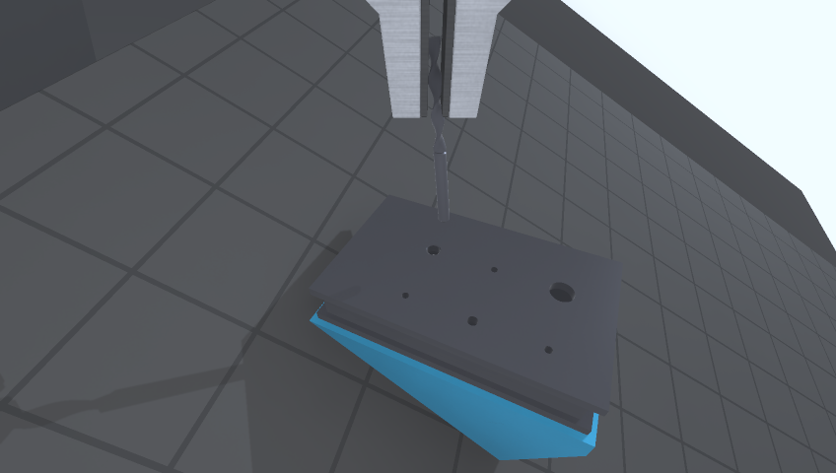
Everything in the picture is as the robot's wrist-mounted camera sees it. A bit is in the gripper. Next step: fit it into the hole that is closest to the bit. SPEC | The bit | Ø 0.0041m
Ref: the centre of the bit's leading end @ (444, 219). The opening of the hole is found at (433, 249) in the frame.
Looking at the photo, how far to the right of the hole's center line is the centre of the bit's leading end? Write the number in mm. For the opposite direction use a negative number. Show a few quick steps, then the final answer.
Leading end at (444, 219), hole at (433, 249)
Gap along the axis ≈ 15.9 mm
Pushed straight in, it lands at (442, 250)
Its miss has a component of 8.7 px to the right
Scale that way ≈ 2.58 px/mm
Offset = 8.7 / 2.58 = 3.4 mm
Answer: 3.4
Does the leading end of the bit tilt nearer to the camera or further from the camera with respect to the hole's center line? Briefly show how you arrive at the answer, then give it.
Leading end at (444, 219)
50 mm back along its center line: (434, 72)
If it were straight, that would be at (453, 77)
The difference has a component of 6.0 px further from the camera
At about 1.4 px/mm, that's 6.0 / 1.4 = 4.3 mm
Its rear end leans asin(4.3 / 50) = 5° that way, so its leading end points nearer to the camera
Answer: nearer
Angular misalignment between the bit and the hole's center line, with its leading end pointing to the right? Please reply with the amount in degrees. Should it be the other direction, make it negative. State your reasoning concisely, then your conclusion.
Leading end at (444, 219)
50 mm back along its center line: (434, 72)
If it were straight, that would be at (453, 77)
The difference has a component of 18.8 px to the left
At about 3.7 px/mm, that's 18.8 / 3.7 = 5.1 mm
Its rear end leans asin(5.1 / 50) = 6° that way, so its leading end points to the right
Answer: 6
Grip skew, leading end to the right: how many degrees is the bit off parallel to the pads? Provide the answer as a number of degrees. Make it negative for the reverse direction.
5
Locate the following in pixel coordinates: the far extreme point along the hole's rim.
(433, 244)
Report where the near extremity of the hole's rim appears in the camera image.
(433, 254)
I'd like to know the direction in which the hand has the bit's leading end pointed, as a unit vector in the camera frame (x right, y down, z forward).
[0.10, 0.78, 0.62]
